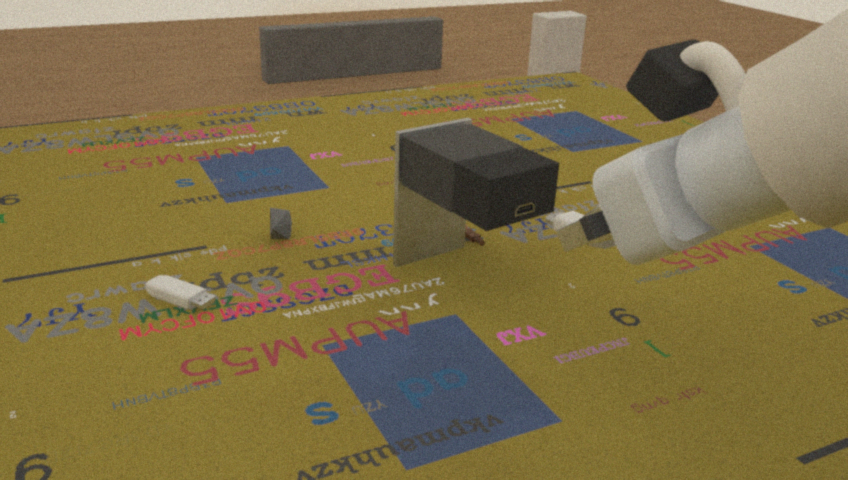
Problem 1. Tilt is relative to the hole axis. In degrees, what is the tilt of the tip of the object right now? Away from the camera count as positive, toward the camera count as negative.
+6°
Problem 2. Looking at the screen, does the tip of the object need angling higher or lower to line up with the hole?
Higher
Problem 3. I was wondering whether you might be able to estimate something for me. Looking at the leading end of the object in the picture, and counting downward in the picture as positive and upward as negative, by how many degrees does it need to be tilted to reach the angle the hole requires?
-3°
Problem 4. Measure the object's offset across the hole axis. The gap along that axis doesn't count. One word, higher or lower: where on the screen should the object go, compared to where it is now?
lower
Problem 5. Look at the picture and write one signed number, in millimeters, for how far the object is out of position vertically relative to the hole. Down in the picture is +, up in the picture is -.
-3.9 mm
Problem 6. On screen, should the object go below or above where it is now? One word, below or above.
below
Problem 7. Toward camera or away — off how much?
2.2 mm toward the camera.
